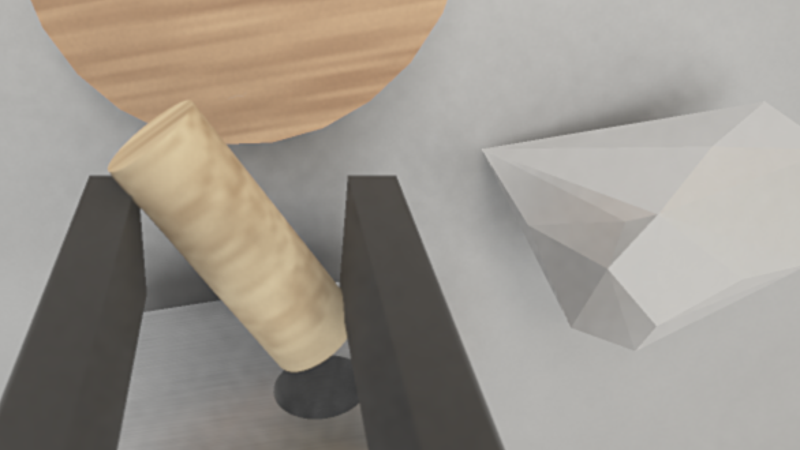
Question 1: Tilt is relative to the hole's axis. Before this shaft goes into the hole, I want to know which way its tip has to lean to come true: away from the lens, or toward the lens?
Away from the lens
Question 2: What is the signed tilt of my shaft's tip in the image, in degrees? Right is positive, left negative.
26°
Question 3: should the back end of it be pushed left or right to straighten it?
right
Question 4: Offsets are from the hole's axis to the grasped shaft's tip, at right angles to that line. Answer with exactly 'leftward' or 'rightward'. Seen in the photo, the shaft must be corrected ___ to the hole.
leftward
